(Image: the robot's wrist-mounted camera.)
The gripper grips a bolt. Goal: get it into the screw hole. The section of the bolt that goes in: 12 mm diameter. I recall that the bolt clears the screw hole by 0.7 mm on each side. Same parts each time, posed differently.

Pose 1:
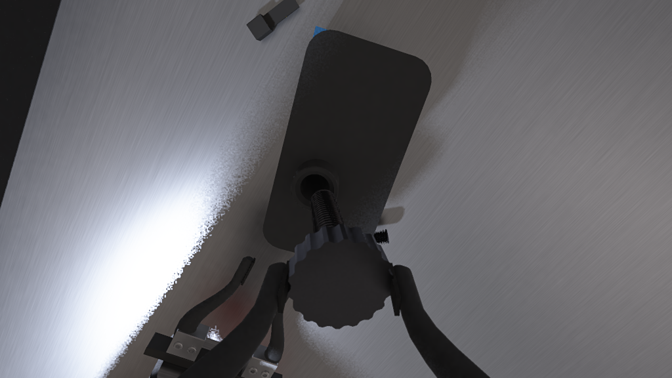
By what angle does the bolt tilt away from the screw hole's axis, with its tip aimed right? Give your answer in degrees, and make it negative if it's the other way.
-7
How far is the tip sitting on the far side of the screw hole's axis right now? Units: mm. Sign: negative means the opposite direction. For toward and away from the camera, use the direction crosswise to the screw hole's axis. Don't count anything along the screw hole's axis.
4.3
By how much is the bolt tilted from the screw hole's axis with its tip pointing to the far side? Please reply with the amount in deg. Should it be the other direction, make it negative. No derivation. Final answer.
2
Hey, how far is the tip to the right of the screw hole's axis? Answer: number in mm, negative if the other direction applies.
4.6
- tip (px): (323, 201)
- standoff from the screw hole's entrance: 0.9 mm

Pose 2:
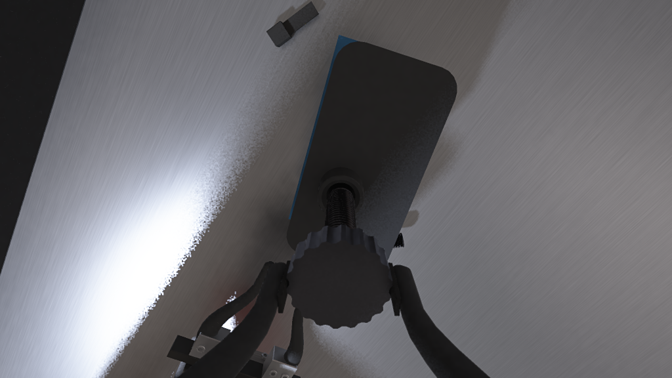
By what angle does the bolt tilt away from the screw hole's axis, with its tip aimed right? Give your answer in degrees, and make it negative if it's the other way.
0
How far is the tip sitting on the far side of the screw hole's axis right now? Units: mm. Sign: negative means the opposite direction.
0.0
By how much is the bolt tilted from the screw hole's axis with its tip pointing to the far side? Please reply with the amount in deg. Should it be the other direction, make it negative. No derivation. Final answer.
0
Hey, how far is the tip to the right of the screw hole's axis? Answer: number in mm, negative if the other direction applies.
0.0
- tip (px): (340, 199)
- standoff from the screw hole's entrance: 1.6 mm

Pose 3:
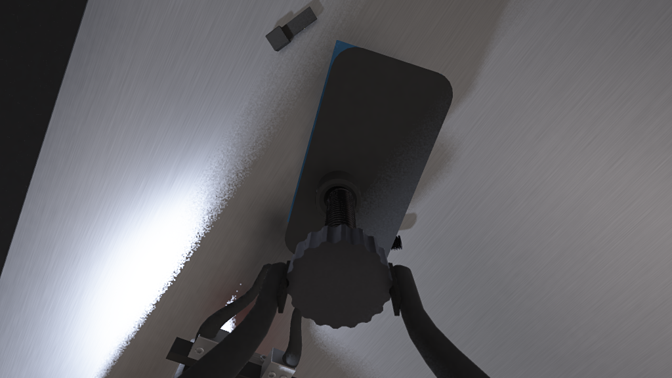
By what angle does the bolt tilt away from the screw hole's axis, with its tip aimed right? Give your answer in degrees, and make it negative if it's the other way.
0
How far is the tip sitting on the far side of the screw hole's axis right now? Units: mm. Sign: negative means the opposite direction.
-1.7
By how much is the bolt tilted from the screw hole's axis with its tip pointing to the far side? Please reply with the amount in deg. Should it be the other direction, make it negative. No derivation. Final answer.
0
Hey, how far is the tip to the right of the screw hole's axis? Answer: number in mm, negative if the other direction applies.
1.2
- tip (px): (340, 199)
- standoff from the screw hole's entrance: 2.6 mm

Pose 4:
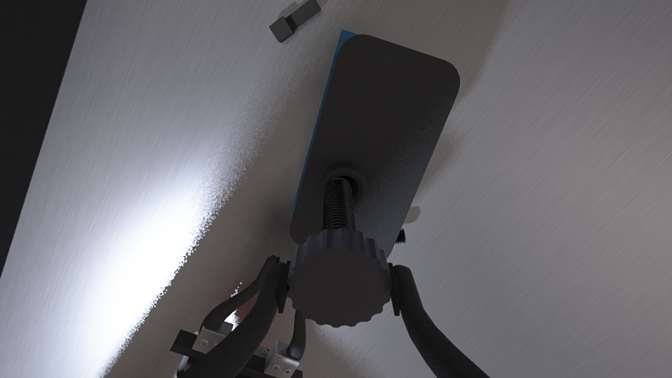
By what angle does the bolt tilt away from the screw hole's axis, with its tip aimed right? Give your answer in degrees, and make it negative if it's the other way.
-1
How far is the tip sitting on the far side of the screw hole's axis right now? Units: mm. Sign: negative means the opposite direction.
-2.2
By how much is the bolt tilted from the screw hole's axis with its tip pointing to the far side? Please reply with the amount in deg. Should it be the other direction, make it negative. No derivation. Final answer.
-6
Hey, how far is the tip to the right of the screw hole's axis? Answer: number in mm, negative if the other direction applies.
-2.8
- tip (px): (337, 189)
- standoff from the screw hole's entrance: 3.7 mm

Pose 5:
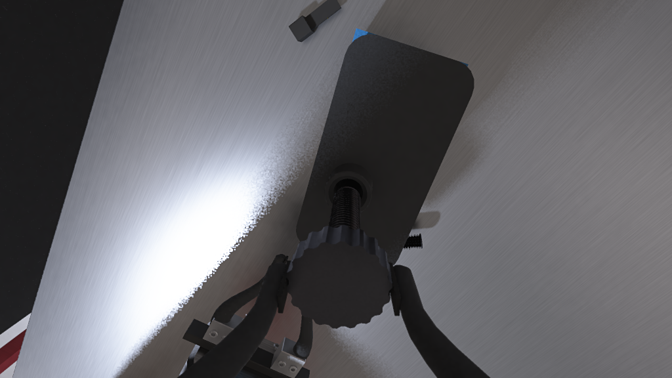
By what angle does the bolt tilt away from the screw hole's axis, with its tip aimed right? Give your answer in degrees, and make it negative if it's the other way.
-4
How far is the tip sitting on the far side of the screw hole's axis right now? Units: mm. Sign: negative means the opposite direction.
1.7
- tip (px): (347, 198)
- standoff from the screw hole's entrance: 0.5 mm

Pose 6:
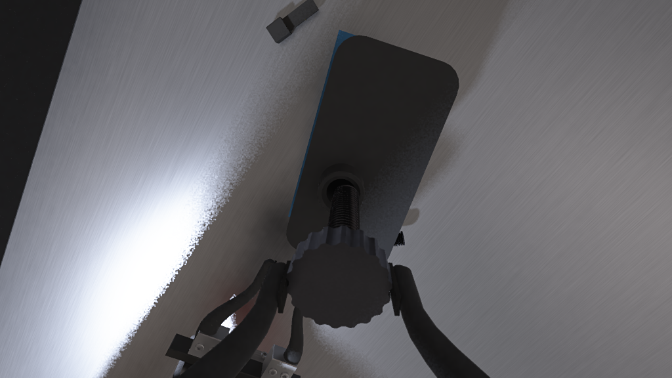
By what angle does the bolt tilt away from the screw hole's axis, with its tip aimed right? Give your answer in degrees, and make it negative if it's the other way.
2
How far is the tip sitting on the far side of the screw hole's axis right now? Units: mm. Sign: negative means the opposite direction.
0.8
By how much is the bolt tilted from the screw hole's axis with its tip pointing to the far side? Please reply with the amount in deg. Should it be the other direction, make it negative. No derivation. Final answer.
-2
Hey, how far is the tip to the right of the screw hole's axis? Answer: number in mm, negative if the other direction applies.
2.2
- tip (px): (346, 196)
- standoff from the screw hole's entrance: 0.6 mm
